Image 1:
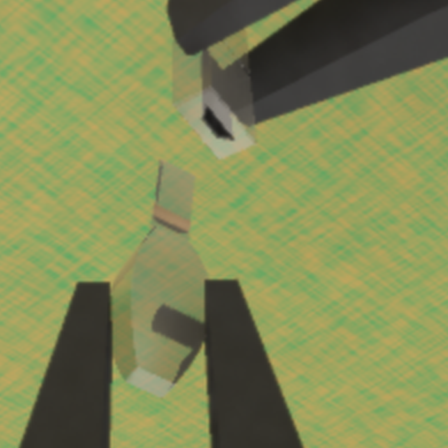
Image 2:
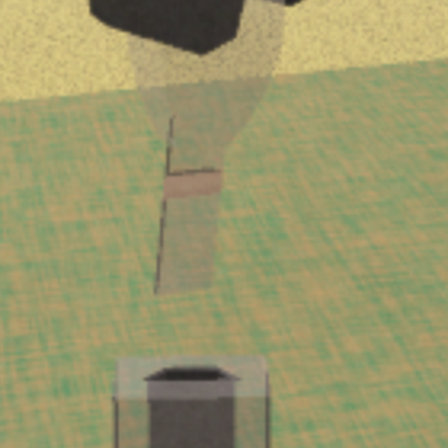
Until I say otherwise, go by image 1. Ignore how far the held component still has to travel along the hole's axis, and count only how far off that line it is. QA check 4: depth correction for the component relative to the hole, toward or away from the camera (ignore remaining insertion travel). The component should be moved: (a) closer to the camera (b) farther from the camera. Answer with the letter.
a
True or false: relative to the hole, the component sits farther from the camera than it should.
True
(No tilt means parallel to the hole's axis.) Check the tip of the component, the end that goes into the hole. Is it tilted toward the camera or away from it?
Away from it
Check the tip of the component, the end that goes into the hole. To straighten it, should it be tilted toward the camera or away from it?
Toward the camera
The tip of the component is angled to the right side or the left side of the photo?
It is angled to the right side.
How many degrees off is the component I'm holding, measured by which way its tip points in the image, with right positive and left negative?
4.8°
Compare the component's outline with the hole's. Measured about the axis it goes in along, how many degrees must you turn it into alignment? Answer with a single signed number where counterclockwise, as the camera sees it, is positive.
-28.4 degrees
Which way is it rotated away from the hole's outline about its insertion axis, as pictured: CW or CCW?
CCW
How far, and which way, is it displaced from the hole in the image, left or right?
7.1 mm left
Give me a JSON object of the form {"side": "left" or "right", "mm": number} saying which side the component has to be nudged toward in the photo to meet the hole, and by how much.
{"side": "right", "mm": 7.1}
